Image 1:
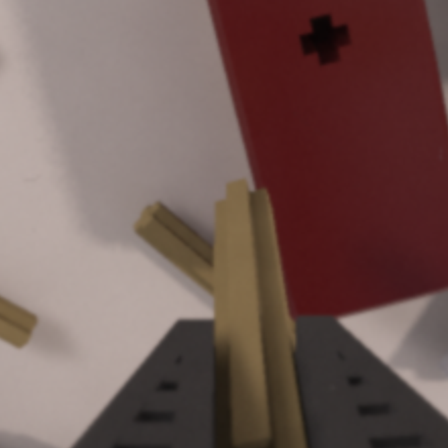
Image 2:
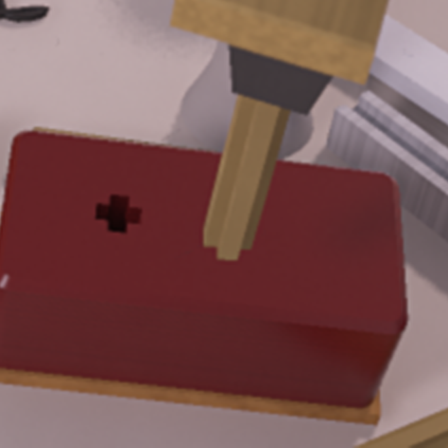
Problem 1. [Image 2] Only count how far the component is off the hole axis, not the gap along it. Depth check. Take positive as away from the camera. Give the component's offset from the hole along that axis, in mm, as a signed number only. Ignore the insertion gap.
-17.7
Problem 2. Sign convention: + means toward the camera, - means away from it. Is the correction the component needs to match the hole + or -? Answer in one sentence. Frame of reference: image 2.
The correction is -.
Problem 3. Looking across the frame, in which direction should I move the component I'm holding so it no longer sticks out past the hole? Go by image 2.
To the left.
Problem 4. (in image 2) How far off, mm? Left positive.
-21.1 mm
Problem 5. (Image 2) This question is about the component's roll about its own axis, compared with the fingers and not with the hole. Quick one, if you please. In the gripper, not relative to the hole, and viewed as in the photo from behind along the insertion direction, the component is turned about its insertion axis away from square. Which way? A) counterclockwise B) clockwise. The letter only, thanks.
A
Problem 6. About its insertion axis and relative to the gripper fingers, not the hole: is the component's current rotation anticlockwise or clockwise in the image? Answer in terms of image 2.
anticlockwise
